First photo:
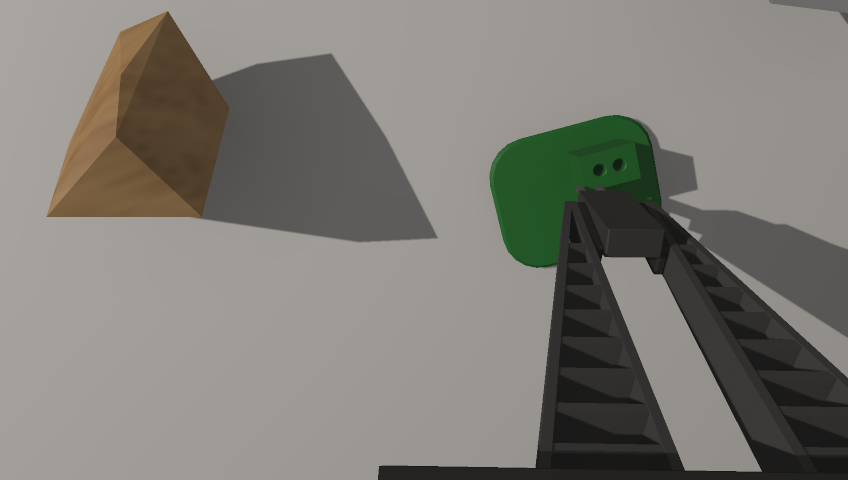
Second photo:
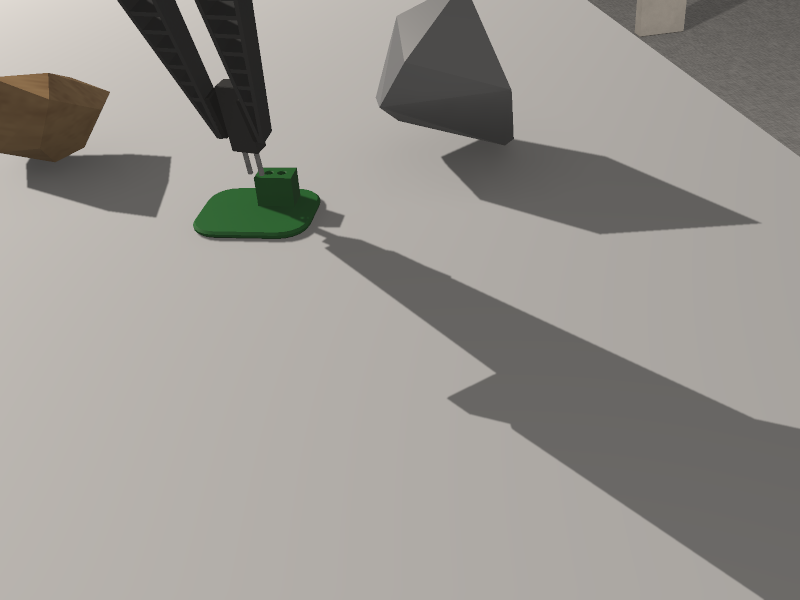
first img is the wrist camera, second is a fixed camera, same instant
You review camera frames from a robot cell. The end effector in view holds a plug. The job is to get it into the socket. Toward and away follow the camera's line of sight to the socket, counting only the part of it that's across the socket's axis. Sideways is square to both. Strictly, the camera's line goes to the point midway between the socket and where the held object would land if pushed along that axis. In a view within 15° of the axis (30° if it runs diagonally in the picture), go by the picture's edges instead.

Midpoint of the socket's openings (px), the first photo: (609, 167)
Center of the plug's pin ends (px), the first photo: (589, 189)
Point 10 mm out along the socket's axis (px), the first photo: (622, 173)
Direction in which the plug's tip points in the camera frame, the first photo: [0.01, -0.36, 0.93]
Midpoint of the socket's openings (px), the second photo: (275, 172)
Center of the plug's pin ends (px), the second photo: (256, 173)
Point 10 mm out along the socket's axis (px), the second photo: (271, 148)
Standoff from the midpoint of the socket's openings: 1.3 mm
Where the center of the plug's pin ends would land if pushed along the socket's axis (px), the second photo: (256, 177)
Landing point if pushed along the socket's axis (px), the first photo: (588, 188)
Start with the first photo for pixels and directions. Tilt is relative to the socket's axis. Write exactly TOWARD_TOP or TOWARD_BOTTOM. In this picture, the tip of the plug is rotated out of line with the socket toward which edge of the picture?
TOWARD_TOP
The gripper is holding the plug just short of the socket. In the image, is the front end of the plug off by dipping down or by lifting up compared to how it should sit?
up
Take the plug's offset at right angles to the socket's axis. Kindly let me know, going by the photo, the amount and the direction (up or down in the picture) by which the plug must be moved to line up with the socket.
Up, 7.0 mm
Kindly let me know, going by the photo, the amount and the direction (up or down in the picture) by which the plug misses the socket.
Down, 7.0 mm
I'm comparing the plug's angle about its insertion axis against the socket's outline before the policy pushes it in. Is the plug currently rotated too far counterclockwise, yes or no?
No.
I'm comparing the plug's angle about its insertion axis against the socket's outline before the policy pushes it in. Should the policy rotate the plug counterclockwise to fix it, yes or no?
Yes.
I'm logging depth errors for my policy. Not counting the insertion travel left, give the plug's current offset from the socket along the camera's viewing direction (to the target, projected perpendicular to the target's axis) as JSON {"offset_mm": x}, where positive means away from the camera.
{"offset_mm": -2.1}
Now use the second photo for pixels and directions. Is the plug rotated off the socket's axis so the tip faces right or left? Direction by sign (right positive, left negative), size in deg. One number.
5
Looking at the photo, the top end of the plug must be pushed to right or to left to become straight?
right
